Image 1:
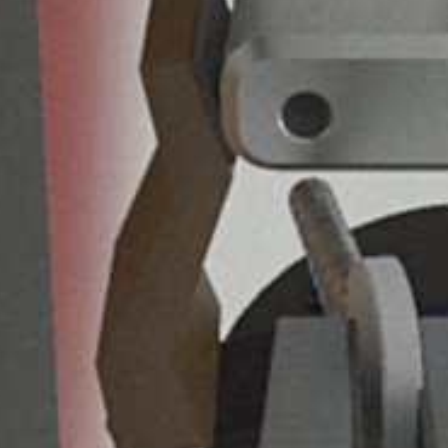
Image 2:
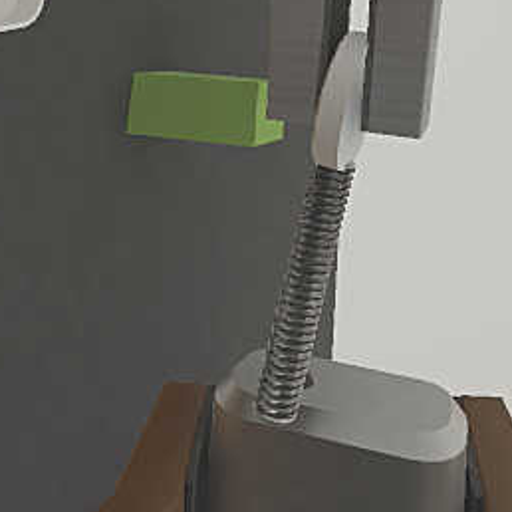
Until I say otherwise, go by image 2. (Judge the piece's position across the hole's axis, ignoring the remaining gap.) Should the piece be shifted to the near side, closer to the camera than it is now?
No
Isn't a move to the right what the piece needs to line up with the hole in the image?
Yes
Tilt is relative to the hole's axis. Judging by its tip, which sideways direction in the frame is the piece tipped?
Left
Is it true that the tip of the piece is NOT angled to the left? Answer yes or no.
no
